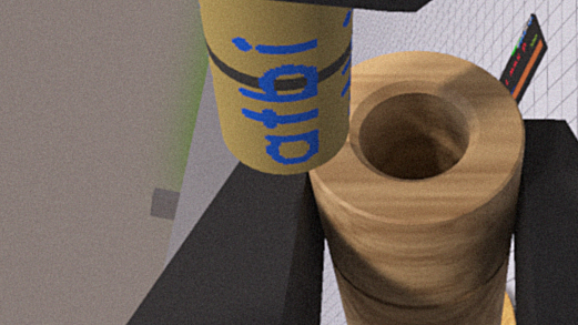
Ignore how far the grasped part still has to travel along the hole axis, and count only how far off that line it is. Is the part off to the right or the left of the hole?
It's off to the left.
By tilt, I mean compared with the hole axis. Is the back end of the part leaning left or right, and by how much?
Right, 7°
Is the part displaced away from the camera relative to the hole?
No
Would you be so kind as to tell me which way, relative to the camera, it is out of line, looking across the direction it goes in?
Toward the camera
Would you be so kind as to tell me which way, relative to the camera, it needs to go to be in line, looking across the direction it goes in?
Away from the camera
